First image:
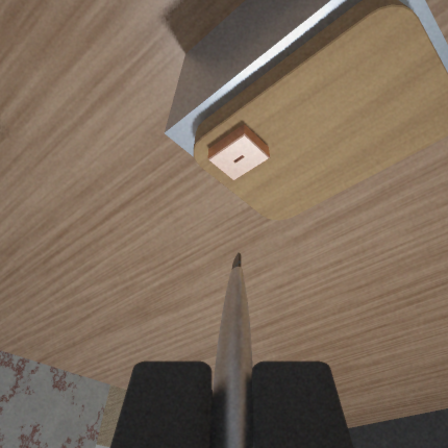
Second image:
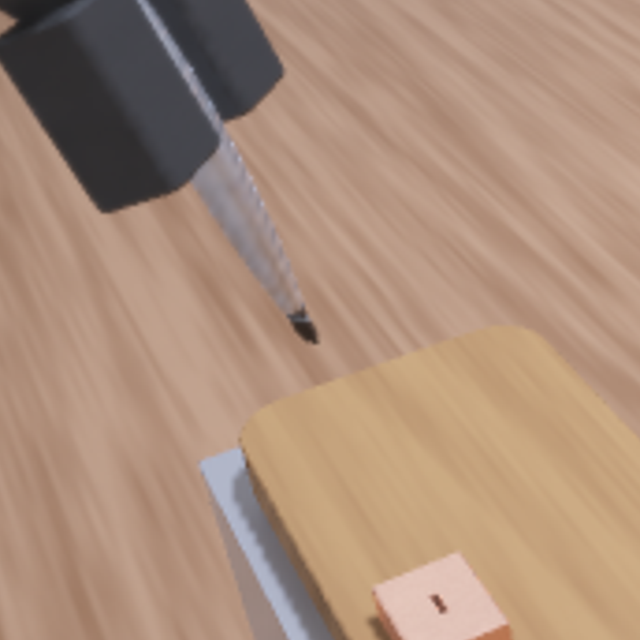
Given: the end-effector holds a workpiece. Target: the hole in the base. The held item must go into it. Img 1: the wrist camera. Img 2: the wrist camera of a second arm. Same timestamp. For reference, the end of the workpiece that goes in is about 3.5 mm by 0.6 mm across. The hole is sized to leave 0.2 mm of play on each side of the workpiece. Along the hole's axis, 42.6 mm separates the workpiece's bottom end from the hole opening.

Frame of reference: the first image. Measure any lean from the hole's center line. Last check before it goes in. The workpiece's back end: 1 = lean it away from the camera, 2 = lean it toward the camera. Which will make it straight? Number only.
1

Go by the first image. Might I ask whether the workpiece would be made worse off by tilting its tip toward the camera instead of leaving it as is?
No

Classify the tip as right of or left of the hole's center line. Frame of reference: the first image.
Left

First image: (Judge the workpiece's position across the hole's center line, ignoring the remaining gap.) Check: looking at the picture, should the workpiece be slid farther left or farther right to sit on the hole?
Farther right

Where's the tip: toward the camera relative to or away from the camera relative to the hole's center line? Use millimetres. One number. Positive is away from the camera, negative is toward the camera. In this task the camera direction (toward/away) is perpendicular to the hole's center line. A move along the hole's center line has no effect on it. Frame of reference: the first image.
-9

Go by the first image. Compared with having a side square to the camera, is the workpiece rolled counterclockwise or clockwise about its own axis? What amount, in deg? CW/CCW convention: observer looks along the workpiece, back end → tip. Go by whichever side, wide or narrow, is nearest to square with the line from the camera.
Can't tell exactly from this view: somewhere between 47° clockwise and 17° clockwise. A closer look or another angle would help.

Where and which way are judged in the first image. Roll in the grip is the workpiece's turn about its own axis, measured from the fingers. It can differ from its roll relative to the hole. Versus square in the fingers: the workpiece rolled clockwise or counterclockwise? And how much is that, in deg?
Unclear from this view: somewhere between 28° clockwise and 3° counterclockwise. A closer look or another angle would help.

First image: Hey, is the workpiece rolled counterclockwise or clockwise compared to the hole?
Counterclockwise
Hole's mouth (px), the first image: [238, 159]
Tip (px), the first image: [236, 256]
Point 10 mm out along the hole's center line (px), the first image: [239, 180]
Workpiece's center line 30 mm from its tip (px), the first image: [231, 409]
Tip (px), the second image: [312, 342]
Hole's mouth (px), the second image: [438, 602]
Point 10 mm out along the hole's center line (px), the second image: [427, 547]
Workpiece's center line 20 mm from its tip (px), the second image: [230, 196]
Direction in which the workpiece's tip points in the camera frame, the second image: [0.32, 0.76, 0.57]
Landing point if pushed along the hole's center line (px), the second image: [374, 602]
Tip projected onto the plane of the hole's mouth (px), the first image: [235, 138]

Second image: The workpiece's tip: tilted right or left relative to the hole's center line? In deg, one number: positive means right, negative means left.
14

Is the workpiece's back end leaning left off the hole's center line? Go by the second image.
Yes
